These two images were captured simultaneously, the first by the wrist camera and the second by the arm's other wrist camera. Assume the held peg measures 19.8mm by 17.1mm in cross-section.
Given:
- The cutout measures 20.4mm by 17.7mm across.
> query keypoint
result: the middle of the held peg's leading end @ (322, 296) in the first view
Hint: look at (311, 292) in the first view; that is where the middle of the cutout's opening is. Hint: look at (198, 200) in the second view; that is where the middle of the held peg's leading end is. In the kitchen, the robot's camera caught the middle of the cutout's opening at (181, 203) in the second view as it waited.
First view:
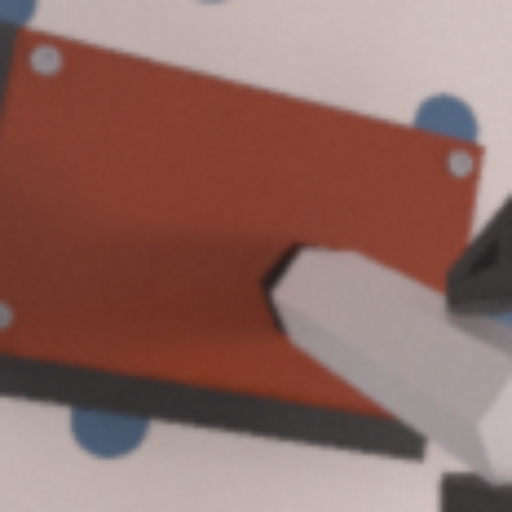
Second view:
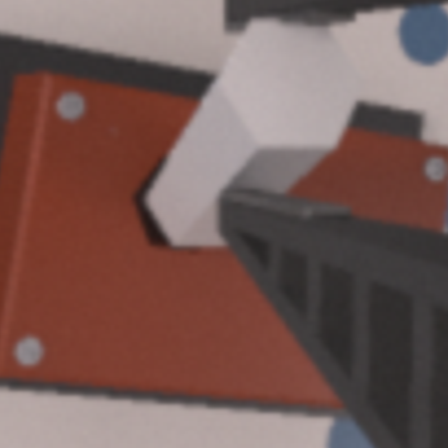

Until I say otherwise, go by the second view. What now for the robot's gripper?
Swing the held peg's rear end 14° down in the image and 13° away from the camera, pivoting on its tip. Turn it 8° clockwise, as seen from its rear end. Move the held peg 0.0015 m down in the image. Then guide it straight in.

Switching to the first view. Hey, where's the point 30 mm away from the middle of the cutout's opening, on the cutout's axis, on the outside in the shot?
(356, 279)

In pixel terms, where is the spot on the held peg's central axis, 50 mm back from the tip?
(456, 375)

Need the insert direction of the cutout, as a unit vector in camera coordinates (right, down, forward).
[-0.34, 0.03, 0.94]

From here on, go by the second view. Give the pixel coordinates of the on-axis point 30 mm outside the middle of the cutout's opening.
(237, 218)

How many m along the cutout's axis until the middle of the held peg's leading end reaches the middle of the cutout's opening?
Hard to tell at this size: probably 0.0010 to 0.0250 m. A closer look would help.

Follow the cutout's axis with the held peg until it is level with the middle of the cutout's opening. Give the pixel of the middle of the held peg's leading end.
(182, 196)

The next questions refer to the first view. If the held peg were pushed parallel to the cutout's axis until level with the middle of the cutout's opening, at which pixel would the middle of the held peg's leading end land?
(310, 300)
